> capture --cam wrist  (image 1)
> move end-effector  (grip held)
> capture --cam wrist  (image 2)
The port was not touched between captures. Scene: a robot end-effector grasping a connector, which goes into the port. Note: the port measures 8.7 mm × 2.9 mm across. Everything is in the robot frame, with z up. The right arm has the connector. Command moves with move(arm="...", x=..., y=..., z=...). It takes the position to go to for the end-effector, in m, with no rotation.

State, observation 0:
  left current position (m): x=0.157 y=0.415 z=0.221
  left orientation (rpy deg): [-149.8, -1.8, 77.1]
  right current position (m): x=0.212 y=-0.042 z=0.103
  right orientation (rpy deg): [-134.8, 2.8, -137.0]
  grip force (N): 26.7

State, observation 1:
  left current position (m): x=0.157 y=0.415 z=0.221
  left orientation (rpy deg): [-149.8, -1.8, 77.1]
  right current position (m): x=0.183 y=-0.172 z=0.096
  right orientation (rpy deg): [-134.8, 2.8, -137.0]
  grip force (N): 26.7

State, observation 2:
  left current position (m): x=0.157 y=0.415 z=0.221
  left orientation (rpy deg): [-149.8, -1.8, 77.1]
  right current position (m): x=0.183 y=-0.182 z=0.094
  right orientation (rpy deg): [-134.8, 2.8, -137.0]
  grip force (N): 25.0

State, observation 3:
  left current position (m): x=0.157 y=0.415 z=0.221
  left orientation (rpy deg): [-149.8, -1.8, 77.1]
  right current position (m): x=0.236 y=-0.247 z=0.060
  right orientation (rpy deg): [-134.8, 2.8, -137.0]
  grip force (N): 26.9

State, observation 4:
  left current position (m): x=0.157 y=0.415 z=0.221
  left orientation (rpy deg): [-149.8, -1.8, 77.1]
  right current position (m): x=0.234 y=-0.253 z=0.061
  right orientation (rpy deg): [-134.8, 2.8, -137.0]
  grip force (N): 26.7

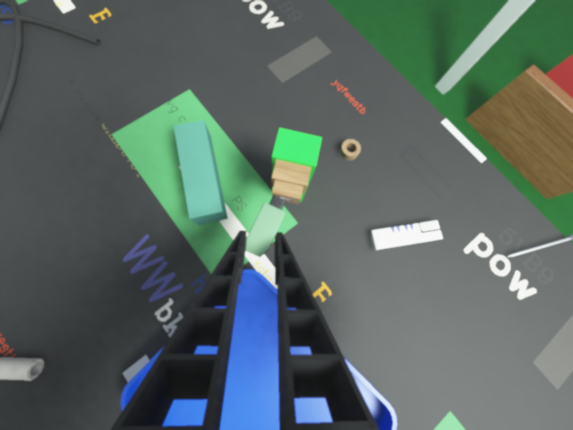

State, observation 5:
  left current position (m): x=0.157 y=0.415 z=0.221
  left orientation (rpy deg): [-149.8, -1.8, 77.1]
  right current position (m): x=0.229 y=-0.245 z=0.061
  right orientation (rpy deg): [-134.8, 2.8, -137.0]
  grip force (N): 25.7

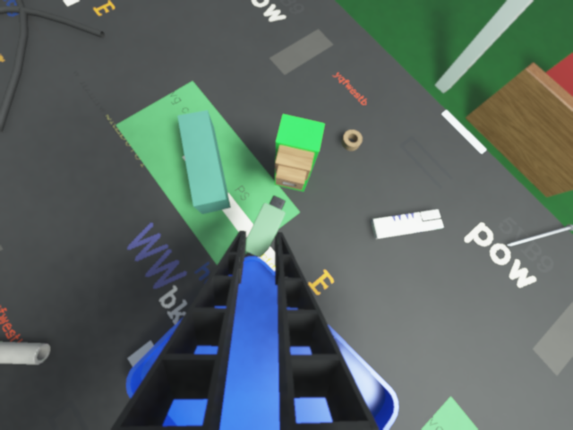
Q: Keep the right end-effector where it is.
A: move(arm="right", x=0.229, y=-0.245, z=0.061)
